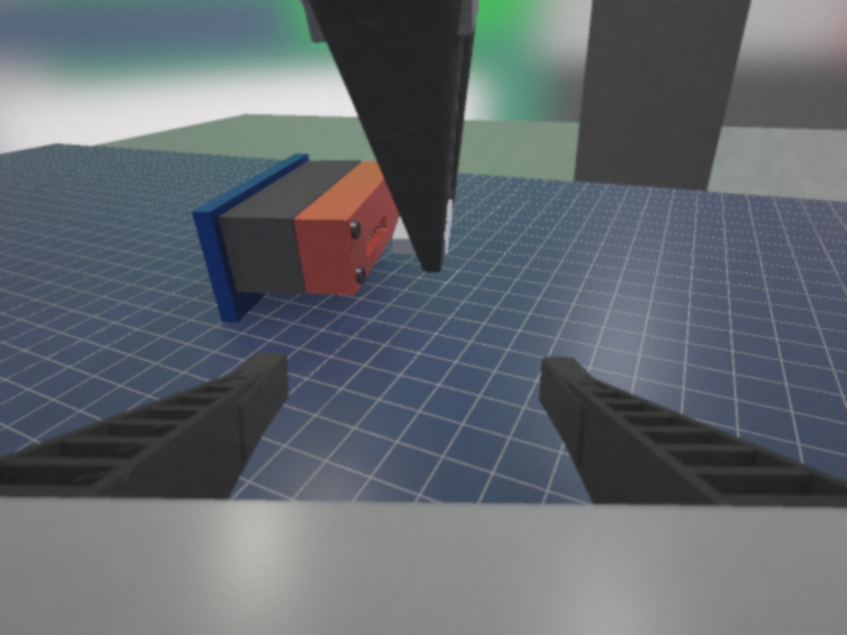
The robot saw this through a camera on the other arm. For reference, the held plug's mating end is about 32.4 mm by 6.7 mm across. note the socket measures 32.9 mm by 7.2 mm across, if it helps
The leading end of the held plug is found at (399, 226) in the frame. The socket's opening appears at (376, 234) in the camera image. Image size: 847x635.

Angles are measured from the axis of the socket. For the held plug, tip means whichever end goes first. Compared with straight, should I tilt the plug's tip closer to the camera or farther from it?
Farther from the camera.

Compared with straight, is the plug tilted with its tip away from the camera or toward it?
It's tilted with its tip toward the camera.

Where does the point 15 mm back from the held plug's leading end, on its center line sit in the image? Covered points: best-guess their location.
(438, 226)

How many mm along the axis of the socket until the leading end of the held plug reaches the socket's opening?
12.7 mm

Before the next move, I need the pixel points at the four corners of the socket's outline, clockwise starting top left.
(385, 214), (386, 229), (367, 258), (365, 241)

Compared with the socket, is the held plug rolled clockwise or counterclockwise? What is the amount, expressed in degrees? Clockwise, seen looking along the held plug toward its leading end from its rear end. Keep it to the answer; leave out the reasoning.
Counterclockwise, 7 degrees

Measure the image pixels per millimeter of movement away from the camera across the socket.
0.6

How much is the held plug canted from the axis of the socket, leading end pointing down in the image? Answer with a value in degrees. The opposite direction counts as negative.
1

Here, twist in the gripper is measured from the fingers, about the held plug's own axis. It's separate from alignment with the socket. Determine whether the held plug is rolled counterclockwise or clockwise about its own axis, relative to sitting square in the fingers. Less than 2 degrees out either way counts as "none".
Clockwise

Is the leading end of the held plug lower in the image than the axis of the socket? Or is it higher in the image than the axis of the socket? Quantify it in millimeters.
Higher, 3.6 mm

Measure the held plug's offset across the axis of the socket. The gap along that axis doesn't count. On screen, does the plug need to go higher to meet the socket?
No

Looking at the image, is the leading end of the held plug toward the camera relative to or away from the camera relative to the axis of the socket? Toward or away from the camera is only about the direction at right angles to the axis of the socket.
Toward

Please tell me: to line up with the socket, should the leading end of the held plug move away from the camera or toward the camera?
Away

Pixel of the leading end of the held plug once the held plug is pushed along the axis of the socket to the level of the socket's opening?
(367, 225)
